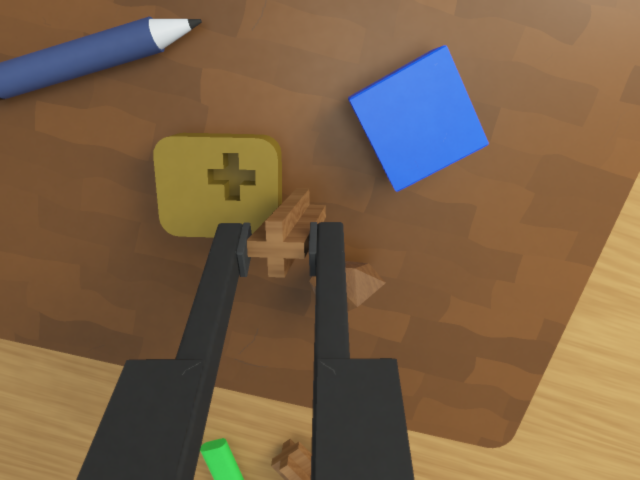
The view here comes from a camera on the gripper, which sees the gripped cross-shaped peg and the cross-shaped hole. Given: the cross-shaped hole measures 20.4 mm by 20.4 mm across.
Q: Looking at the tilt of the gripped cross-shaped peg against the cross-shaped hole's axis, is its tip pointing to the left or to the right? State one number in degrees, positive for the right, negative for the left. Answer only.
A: 7

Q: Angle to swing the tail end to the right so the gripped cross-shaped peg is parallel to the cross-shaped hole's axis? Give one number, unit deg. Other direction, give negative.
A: 7

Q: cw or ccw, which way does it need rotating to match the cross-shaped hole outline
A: cw

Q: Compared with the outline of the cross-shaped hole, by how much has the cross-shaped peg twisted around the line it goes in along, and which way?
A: Anticlockwise, 2°.

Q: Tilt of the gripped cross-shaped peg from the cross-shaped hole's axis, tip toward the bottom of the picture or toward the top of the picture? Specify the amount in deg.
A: 0°

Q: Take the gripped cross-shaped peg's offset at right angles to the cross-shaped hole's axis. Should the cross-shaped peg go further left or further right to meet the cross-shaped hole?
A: left

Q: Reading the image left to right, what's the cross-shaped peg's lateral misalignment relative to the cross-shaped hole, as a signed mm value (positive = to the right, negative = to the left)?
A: +30.5 mm

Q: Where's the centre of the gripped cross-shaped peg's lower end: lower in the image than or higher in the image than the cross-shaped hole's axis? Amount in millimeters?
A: Lower, 13.7 mm

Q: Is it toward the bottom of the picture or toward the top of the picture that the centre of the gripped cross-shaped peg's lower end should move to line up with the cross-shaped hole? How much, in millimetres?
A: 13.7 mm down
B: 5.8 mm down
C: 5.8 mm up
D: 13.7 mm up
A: D

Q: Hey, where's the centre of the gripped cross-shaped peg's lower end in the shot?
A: (303, 210)

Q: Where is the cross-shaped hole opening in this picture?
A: (231, 177)

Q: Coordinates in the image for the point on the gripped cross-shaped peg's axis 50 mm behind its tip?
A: (275, 249)

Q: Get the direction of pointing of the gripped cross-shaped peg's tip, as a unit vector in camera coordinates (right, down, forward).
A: [0.15, -0.31, 0.94]

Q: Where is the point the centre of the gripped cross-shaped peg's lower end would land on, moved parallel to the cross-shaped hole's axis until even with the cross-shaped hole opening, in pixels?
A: (303, 208)

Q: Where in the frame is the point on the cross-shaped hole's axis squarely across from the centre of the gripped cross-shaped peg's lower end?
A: (230, 178)
